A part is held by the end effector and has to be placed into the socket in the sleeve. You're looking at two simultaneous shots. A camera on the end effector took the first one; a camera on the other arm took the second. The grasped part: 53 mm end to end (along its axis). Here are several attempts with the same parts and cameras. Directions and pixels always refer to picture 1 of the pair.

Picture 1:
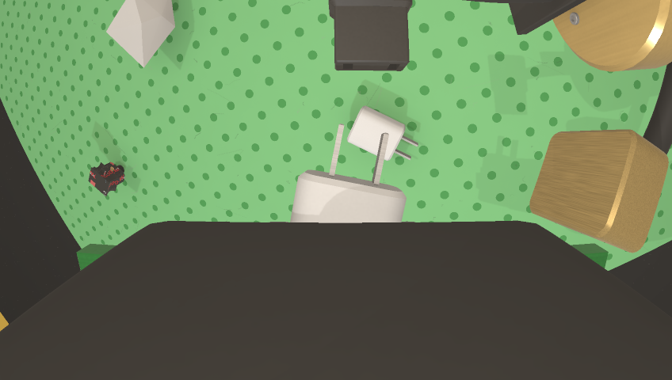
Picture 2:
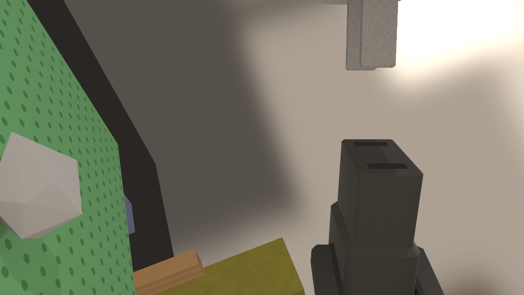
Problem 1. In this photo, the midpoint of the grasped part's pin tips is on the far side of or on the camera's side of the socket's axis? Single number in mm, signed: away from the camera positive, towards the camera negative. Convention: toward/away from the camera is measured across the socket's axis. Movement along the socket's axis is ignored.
3.0

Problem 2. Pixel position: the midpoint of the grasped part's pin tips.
[363, 128]

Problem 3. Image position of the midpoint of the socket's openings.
[370, 66]

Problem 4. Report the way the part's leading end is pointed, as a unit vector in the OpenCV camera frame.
[0.19, -0.97, -0.13]

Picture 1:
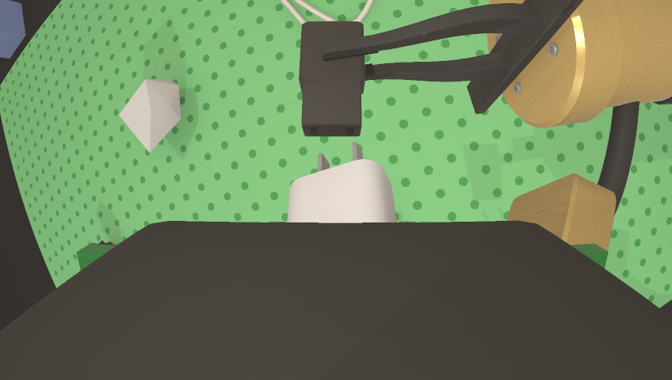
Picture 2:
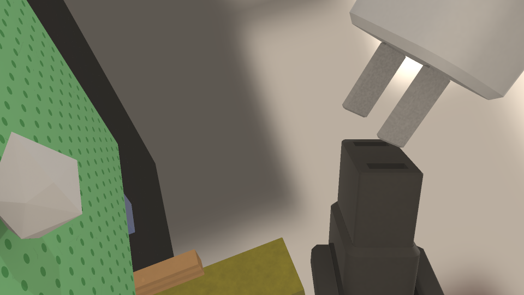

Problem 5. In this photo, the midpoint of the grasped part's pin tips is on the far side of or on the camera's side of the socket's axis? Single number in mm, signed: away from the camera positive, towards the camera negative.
3.1

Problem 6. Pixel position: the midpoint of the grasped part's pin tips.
[340, 152]

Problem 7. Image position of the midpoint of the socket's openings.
[331, 130]

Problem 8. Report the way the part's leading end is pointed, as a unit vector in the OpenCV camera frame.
[-0.02, -0.78, 0.62]

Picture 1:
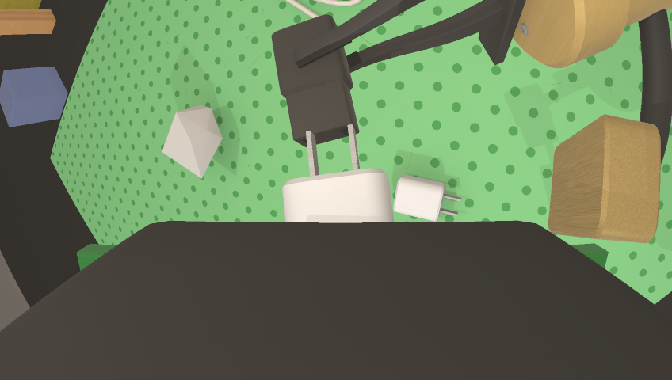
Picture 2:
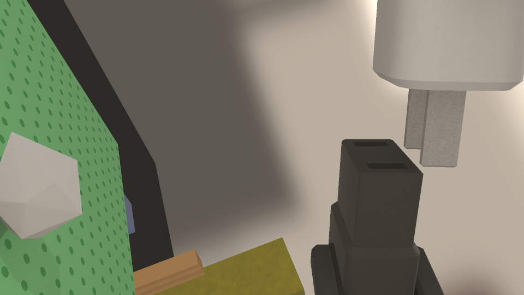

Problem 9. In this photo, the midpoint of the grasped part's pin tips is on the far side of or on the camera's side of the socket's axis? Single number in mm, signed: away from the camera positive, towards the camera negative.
-9.4

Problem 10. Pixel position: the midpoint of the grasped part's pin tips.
[330, 129]

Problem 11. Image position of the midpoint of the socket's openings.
[327, 136]

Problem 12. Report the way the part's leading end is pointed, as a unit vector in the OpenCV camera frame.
[-0.11, -0.99, 0.11]

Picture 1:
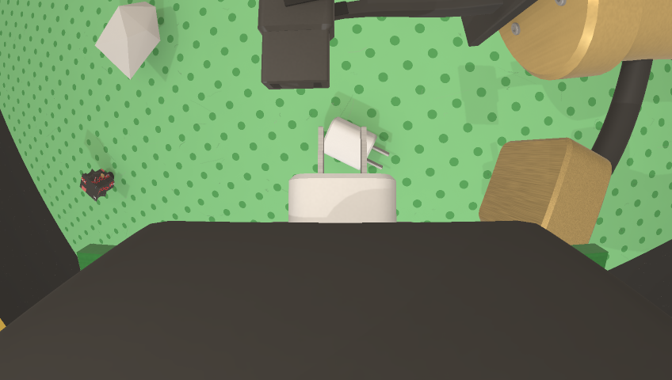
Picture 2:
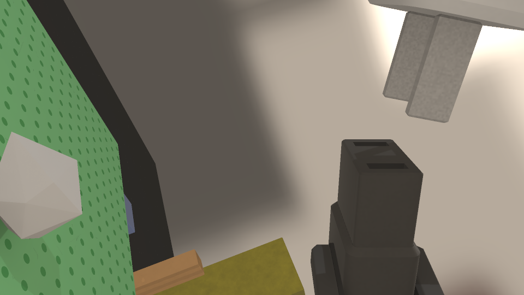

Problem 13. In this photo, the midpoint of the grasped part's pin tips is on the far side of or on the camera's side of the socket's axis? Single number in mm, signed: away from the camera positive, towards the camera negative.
-1.3

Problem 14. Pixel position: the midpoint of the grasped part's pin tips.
[342, 128]

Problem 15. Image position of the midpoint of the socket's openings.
[296, 85]

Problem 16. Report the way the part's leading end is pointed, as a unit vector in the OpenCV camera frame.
[0.00, -1.00, 0.08]

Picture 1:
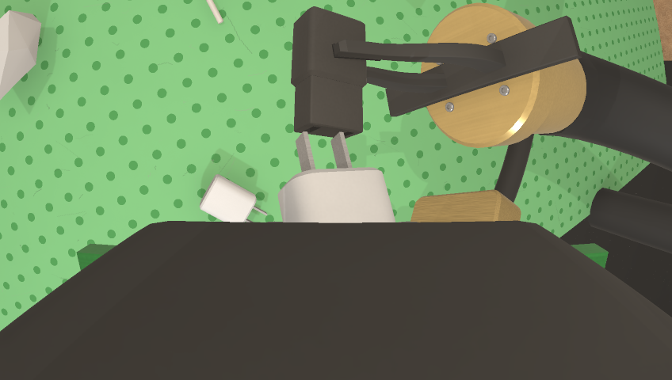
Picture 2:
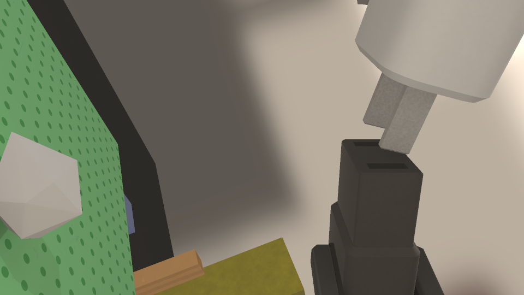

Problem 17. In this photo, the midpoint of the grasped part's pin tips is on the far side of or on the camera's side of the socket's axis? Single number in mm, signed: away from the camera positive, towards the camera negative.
-4.1

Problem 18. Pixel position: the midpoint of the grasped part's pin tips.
[319, 135]

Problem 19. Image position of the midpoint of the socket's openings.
[328, 132]

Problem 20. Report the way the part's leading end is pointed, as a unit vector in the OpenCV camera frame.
[-0.22, -0.94, 0.25]
